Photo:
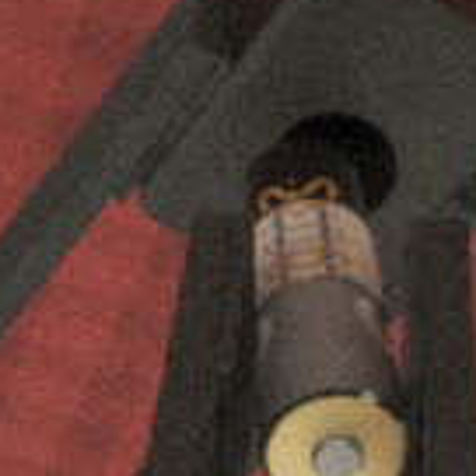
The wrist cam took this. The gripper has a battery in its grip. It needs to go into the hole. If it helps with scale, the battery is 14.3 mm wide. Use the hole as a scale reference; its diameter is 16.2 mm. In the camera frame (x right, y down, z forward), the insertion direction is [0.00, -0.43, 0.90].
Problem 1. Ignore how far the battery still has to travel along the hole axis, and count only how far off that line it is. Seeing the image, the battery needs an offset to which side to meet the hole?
The right

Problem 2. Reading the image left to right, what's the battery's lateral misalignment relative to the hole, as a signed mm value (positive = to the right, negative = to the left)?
-4 mm

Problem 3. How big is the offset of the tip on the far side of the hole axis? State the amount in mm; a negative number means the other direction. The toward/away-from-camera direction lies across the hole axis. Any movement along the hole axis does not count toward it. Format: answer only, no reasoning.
-3

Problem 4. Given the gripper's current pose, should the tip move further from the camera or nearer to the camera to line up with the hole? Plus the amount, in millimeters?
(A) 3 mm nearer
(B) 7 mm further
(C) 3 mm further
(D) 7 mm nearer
C

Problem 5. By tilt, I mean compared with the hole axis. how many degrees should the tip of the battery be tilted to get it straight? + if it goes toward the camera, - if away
+2°

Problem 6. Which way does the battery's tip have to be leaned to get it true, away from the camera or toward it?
Toward

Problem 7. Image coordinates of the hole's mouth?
(333, 169)

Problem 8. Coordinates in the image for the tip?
(300, 190)

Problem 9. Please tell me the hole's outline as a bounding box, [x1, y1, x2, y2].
[269, 112, 397, 223]

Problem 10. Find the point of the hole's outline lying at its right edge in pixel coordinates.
(397, 169)

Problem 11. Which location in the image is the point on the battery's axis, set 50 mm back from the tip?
(336, 454)

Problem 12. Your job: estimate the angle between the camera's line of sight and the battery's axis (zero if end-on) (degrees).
30 degrees

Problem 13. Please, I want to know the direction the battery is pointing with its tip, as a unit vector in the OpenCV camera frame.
[-0.08, -0.41, 0.91]

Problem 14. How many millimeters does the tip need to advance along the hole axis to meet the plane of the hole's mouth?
9 mm

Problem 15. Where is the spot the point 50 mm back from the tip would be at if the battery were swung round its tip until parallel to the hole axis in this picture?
(294, 466)

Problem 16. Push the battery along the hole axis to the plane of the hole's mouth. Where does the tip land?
(301, 151)
